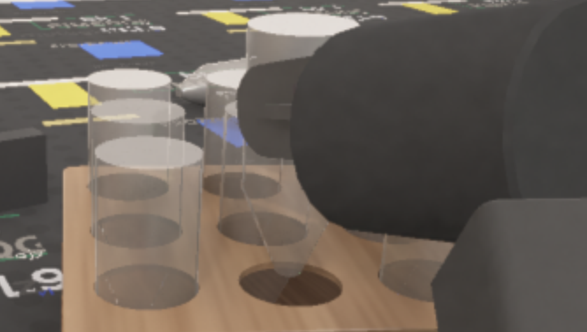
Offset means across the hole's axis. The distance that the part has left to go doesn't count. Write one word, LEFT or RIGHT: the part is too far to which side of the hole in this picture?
LEFT

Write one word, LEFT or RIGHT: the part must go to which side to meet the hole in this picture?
RIGHT

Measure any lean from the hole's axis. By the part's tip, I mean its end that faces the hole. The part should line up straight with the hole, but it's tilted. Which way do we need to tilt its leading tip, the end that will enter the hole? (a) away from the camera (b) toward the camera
b

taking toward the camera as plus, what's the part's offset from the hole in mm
-6.0 mm

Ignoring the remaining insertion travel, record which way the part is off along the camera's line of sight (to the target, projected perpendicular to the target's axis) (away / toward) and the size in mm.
Away, 6.0 mm

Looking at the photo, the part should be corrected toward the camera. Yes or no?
Yes
